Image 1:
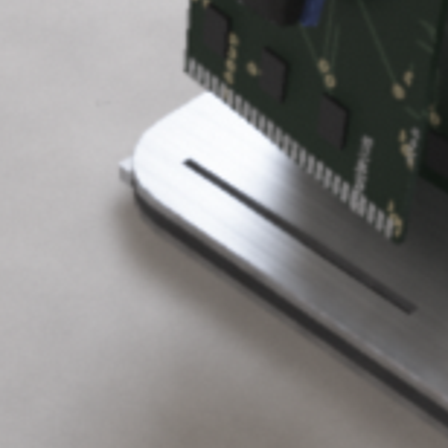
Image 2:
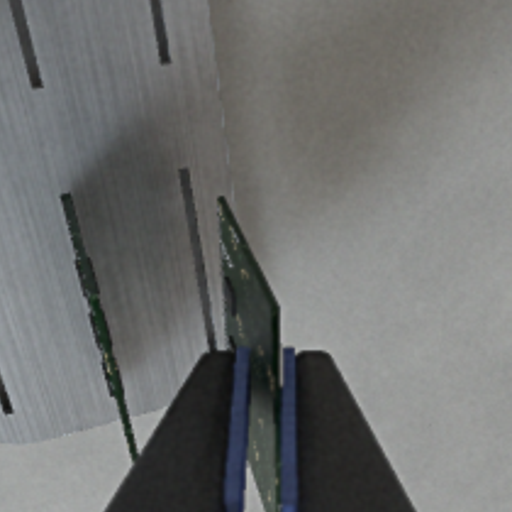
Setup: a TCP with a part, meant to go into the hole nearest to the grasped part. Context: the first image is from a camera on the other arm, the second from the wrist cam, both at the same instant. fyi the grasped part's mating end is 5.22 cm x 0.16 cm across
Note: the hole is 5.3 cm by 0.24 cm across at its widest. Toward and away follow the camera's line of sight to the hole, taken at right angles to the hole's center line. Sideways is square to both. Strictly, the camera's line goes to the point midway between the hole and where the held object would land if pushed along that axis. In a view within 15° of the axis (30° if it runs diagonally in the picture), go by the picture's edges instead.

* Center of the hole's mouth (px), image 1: (294,232)
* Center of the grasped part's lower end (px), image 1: (289,153)
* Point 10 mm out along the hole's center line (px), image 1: (294,187)
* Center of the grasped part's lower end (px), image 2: (226,307)
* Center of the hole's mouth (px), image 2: (200,271)
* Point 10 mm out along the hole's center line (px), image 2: (210,291)
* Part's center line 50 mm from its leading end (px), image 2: (278,438)
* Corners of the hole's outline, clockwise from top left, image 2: (178,169), (188,167), (219,358), (210,361)
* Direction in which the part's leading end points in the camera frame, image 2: [-0.24, -0.52, 0.82]
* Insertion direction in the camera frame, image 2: [-0.31, -0.55, 0.77]
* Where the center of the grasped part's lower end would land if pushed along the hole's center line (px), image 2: (206,269)
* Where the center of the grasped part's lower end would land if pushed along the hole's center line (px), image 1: (288,237)
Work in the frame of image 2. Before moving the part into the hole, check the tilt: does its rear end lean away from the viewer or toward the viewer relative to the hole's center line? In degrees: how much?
Toward, 4°
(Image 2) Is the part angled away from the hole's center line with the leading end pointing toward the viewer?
No
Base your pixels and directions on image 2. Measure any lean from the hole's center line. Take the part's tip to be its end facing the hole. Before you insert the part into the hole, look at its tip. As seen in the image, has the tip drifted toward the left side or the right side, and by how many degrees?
The right side, 3 degrees
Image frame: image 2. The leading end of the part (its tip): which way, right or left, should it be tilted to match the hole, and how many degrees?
Left, 3°
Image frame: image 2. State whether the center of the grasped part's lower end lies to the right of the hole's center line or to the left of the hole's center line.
Right
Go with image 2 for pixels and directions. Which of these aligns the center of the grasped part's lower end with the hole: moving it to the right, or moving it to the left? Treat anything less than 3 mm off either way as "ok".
ok
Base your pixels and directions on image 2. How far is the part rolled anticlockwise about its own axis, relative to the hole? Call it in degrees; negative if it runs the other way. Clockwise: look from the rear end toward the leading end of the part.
-5
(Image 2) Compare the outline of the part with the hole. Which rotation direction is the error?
Clockwise
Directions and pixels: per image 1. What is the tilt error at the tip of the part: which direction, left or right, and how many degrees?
Left, 5°
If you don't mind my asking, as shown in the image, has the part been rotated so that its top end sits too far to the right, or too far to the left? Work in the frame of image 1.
Its top end sits 5° too far to the right.
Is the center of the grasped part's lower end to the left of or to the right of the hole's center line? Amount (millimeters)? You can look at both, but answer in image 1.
Left, 1 mm
